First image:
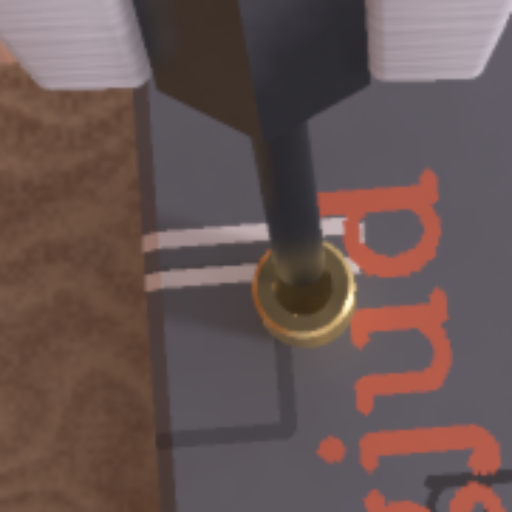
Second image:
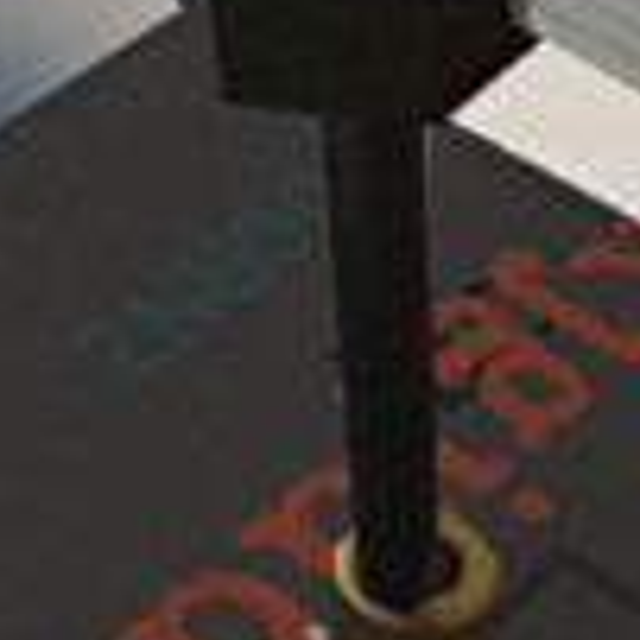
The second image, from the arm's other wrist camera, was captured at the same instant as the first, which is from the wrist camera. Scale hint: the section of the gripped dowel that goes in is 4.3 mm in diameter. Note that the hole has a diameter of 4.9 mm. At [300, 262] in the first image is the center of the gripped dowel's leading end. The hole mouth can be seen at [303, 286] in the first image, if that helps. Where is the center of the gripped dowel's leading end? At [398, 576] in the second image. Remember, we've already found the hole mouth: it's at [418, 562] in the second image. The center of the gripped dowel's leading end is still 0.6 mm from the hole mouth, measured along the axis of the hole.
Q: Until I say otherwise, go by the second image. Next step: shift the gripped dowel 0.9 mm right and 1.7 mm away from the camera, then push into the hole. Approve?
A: Not yet. Tilt the gripped dowel's tail end 6.0 deg right and 10.1 deg away from the camera, pivoting on its leading end. Then make that move, and slide it straight in.
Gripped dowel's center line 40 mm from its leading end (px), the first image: [264, 39]
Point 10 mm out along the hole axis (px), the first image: [297, 266]
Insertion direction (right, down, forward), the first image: [0.00, 0.11, 0.99]
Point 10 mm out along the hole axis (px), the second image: [440, 424]
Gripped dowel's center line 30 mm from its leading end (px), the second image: [378, 180]
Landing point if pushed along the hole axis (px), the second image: [397, 583]
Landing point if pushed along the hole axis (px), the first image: [300, 264]
